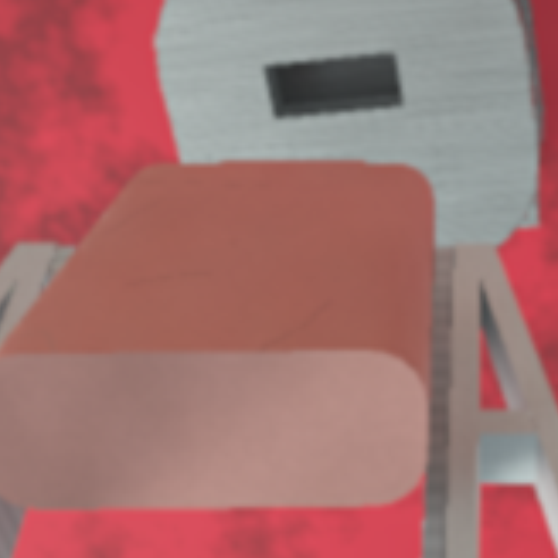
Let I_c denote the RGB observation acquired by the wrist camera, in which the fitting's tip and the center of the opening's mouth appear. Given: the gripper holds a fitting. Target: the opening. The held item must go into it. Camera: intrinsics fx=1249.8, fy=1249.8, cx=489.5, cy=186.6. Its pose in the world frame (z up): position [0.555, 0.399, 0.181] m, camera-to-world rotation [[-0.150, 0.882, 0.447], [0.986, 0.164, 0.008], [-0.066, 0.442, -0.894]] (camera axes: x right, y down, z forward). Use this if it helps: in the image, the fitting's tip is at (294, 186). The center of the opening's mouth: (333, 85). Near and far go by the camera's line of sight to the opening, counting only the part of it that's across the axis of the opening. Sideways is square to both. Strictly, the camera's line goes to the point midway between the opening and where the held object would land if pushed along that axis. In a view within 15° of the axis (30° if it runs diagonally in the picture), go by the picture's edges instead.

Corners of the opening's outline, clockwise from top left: (262, 64), (395, 51), (404, 106), (274, 119)
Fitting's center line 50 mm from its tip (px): (223, 373)
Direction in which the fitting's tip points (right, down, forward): [-0.03, -0.32, 0.95]
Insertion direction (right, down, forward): [0.07, -0.44, 0.89]
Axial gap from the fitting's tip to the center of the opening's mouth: 28 mm
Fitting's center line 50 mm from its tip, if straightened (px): (175, 441)
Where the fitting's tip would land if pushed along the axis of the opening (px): (335, 98)
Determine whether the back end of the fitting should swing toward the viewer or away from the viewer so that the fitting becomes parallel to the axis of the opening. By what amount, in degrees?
Away, 9 deg
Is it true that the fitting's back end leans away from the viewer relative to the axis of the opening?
No
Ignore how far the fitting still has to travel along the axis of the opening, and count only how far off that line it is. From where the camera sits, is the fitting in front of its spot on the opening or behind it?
behind
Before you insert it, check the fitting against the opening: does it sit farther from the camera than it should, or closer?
Farther
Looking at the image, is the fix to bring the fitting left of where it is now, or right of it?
The fix is to bring it left.
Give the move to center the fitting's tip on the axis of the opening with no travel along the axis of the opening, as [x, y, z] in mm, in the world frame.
[-1.8, -0.4, 0.0]
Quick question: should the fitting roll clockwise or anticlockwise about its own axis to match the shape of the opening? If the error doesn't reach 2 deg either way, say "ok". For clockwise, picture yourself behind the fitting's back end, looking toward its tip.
Anticlockwise
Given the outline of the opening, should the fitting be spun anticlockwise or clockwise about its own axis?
Anticlockwise
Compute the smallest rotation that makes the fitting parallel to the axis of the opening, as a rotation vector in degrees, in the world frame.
[4, 9, 0]
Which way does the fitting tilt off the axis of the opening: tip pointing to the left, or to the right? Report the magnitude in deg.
Left, 1 deg
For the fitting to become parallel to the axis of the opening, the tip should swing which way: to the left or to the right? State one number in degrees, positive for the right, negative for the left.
1
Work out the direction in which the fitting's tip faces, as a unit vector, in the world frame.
[0.15, -0.07, -0.99]
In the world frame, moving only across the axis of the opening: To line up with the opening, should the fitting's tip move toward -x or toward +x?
-x
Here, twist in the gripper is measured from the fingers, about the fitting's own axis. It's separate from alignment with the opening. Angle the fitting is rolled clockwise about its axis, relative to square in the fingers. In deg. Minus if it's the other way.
0
